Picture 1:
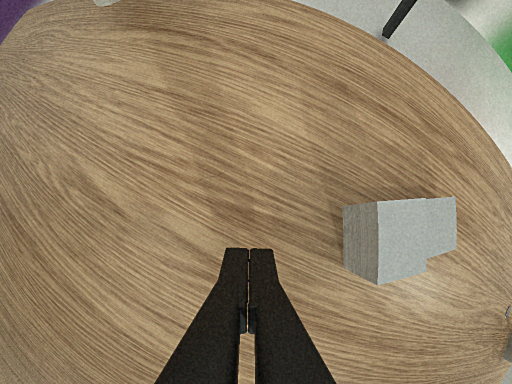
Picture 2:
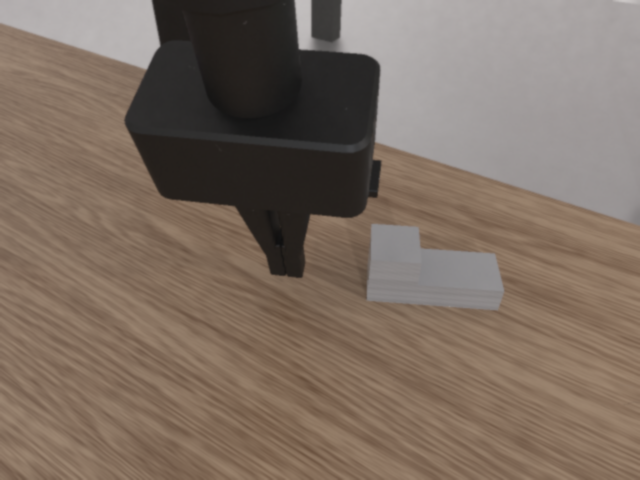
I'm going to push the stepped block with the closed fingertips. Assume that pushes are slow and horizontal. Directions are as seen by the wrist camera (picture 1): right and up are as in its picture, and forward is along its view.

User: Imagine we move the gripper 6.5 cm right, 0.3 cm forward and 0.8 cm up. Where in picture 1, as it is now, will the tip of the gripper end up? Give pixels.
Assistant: (370, 237)

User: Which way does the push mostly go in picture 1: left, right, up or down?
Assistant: right

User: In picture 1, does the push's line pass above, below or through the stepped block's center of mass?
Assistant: Through it

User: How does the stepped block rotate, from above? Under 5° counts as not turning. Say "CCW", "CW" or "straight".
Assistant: straight

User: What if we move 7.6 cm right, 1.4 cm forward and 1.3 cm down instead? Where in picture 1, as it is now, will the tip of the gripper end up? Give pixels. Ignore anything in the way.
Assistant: (373, 266)

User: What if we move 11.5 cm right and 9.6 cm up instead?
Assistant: (426, 96)
